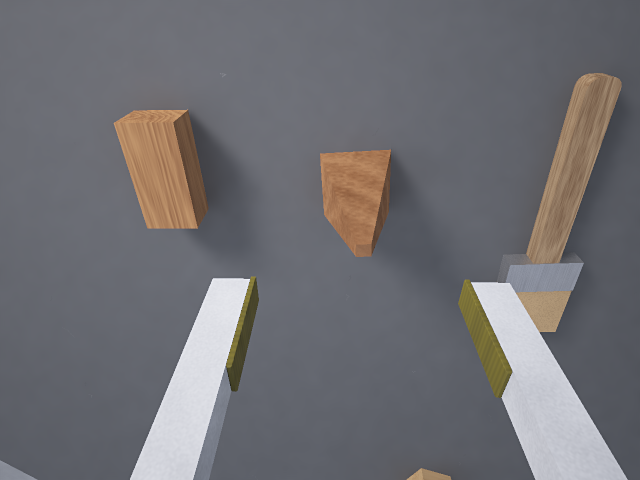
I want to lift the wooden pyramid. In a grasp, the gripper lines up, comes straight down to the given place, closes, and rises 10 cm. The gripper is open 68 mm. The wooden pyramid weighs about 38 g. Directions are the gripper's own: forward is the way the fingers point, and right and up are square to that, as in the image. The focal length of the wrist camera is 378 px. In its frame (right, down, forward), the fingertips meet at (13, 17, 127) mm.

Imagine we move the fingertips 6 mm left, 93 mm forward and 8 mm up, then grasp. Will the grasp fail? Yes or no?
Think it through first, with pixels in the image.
Open fingertips: (273, 160) and (401, 161)
Their height above the table: 41 mm
Way in: clear.
Between the pads: nothing. They close 14 mm to the side of it.
Answer: Yes
